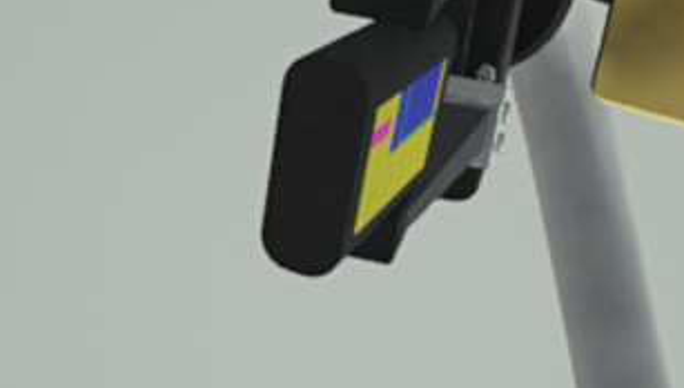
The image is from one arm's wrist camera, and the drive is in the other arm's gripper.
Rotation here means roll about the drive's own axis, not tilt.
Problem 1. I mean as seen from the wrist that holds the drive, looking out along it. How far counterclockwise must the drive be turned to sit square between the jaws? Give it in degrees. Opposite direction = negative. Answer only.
-3

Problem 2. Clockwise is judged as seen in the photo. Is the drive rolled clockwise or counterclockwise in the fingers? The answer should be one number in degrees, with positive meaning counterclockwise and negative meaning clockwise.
-3

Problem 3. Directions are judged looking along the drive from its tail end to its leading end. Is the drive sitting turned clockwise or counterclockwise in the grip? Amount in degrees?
Counterclockwise, 3°

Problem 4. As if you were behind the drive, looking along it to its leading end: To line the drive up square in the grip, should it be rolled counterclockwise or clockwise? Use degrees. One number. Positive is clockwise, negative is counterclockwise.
3
